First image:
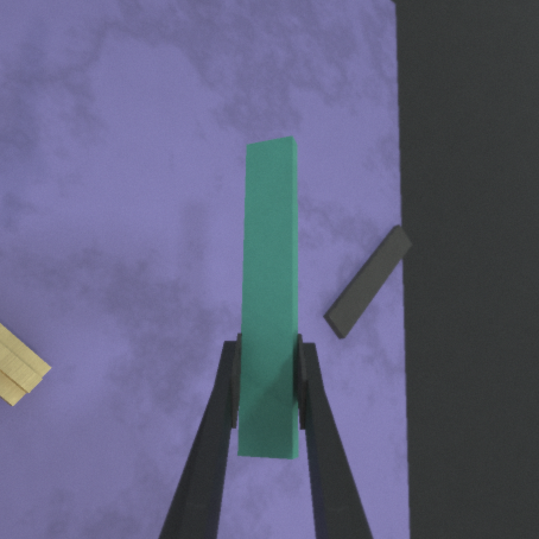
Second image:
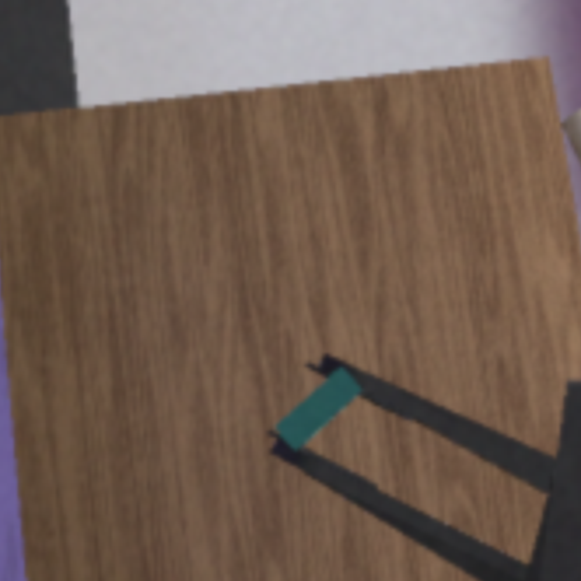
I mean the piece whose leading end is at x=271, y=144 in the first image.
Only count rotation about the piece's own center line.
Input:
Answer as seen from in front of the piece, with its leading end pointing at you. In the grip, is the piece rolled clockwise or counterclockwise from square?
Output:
clockwise

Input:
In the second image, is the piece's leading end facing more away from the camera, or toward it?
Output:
toward

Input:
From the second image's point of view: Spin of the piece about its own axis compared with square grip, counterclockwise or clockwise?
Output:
clockwise

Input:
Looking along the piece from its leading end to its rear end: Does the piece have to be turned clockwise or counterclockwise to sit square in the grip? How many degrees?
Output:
counterclockwise, 20°
